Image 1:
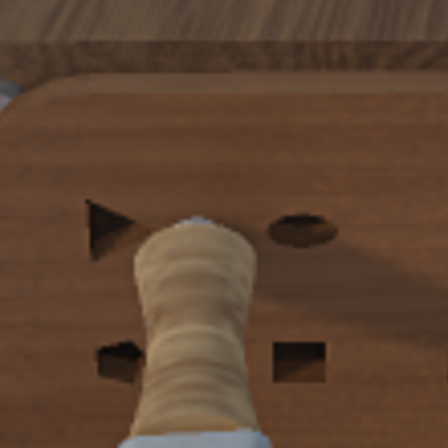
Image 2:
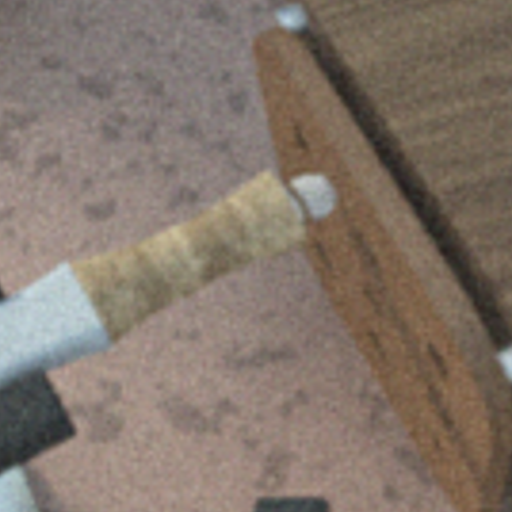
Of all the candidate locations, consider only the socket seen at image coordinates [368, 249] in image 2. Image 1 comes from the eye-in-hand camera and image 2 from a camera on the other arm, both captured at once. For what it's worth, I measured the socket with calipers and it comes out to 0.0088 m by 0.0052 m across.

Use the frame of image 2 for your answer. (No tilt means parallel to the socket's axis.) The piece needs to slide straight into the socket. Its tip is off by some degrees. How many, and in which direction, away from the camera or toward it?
4 degrees, away from the camera.
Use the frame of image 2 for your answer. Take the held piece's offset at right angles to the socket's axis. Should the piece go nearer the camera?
Yes
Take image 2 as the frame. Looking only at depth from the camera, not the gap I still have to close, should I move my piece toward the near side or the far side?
Toward the near side.
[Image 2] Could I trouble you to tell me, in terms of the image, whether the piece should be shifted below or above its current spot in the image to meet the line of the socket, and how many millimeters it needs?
Below, 12.0 mm
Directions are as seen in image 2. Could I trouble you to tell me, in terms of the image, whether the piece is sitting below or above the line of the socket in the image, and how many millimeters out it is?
Above, 12.0 mm
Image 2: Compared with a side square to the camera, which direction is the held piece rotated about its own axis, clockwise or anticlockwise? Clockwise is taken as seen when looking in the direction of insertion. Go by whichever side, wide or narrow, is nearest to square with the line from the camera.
Anticlockwise
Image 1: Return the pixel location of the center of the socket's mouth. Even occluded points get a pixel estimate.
(301, 231)
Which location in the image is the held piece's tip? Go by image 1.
(195, 228)
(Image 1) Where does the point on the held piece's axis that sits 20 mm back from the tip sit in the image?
(195, 327)
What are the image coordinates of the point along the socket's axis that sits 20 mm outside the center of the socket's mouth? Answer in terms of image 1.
(304, 338)
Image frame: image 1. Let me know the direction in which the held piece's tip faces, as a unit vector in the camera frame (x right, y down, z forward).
[0.00, -0.52, 0.85]
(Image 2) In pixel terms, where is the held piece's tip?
(329, 188)
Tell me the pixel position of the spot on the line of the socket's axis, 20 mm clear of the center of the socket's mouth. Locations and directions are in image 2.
(258, 304)
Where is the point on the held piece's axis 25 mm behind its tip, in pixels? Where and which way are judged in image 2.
(193, 254)
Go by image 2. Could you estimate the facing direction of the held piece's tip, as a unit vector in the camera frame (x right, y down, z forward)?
[0.82, -0.45, 0.35]
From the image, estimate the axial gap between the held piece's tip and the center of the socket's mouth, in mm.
0.3 mm
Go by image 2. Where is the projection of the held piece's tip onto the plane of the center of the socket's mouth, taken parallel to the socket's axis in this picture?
(330, 187)
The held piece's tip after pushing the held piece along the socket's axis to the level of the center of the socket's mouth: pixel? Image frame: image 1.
(195, 227)
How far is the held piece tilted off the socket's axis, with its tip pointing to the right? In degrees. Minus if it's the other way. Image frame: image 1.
-2
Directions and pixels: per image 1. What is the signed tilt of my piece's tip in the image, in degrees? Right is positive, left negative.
-2°
